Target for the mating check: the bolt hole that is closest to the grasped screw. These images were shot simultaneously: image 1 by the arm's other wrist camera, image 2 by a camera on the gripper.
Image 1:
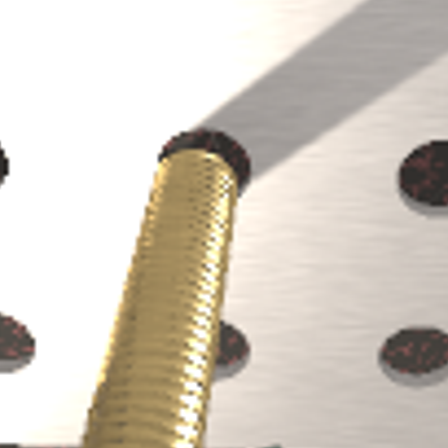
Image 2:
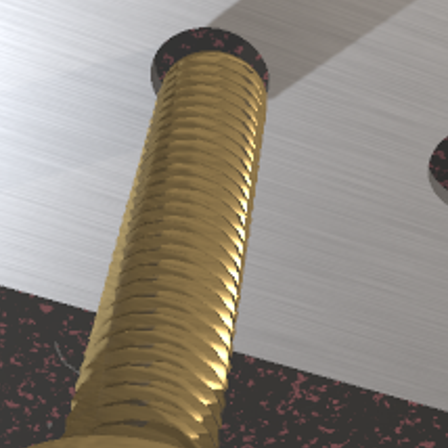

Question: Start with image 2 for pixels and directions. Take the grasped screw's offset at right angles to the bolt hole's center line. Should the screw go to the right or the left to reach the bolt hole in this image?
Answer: The left

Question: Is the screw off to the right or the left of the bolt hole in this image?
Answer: The right
